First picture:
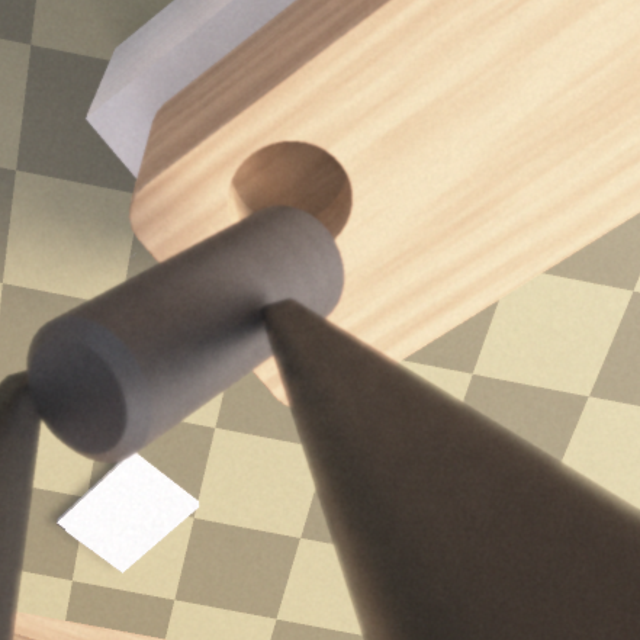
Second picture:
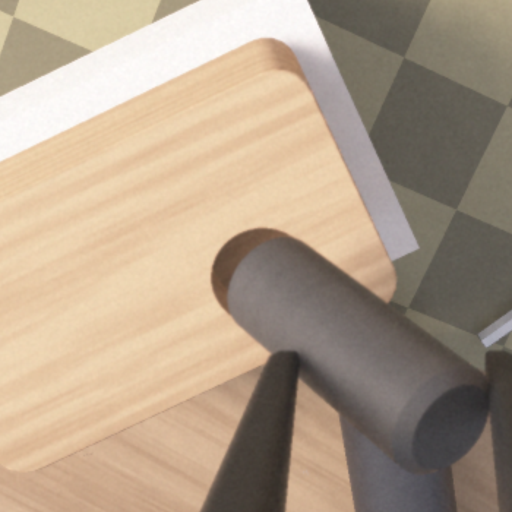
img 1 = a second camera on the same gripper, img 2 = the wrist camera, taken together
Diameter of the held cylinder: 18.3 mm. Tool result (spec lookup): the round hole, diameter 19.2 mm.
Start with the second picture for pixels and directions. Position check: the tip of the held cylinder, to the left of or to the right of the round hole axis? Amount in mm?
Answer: 0.8 mm right

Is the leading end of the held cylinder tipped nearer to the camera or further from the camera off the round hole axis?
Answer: nearer

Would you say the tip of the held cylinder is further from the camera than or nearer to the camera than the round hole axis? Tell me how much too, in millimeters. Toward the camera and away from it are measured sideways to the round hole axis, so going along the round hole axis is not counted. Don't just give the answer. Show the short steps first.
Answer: The second picture: leading end at (268, 281), round hole at (263, 277)
The first picture: leading end at (294, 263), round hole at (289, 201)
Let g be the gap along the axis, d the offset away from the second picture's camera, and s the offset to the right in the second picture
s ≈ 0.8 mm
In the second picture it looks 0.7 mm out along the axis: 0.32 g + 0.95 d - 0.01 s = 0.7
In the first picture it looks 8.9 mm out along the axis: 0.37 g - 0.89 d + 0.26 s = 8.9
Solving: g = 14.0 mm, d = -4.0 mm
Answer: 4.0 mm nearer

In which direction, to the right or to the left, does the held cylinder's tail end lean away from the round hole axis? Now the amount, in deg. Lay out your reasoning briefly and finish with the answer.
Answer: Leading end at (268, 281)
50 mm back along its center line: (447, 425)
If it were straight, that would be at (286, 399)
The difference has a component of 161.5 px to the right
At about 7.1 px/mm, that's 161.5 / 7.1 = 22.7 mm
Its tail end leans asin(22.7 / 50) = 27° that way, so its leading end points to the left
Answer: 27 degrees right
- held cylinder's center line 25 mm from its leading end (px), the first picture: (199, 321)
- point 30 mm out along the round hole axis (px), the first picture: (292, 285)
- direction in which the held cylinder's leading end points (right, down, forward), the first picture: [0.57, -0.38, 0.73]
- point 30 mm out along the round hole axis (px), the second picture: (271, 336)
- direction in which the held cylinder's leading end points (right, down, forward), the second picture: [-0.59, -0.47, 0.66]
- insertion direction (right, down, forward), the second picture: [-0.14, -0.38, 0.91]
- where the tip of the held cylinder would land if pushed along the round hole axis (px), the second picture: (264, 256)
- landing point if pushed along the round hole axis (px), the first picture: (292, 225)
